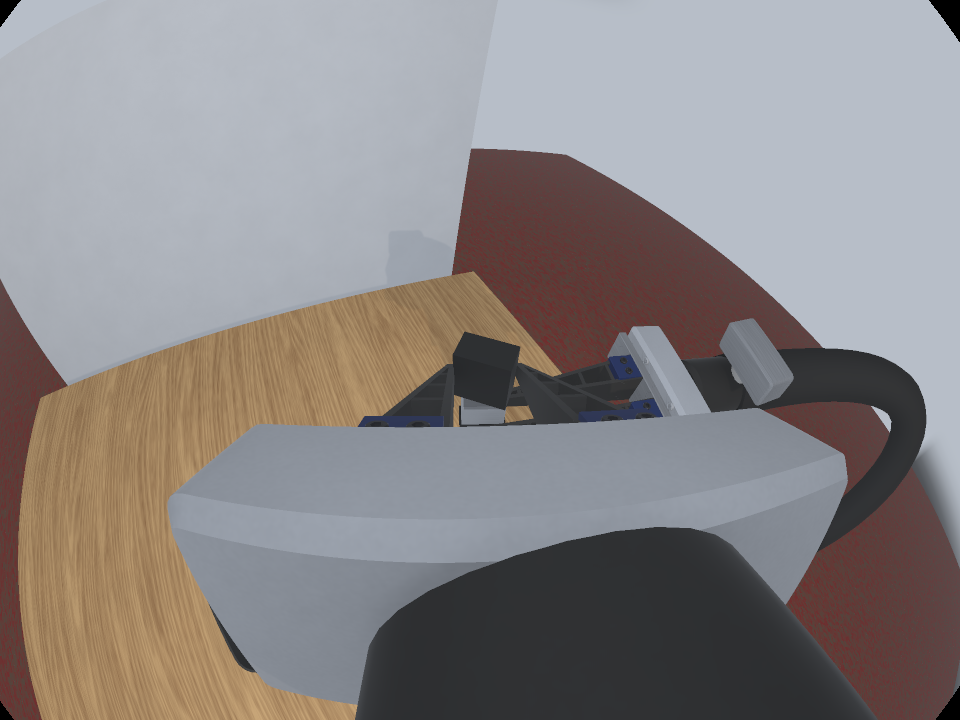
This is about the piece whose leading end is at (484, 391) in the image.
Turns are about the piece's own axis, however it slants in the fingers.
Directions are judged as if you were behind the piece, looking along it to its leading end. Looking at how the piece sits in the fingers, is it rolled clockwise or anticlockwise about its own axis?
clockwise
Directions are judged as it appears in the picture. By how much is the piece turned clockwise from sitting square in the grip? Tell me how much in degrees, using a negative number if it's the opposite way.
22
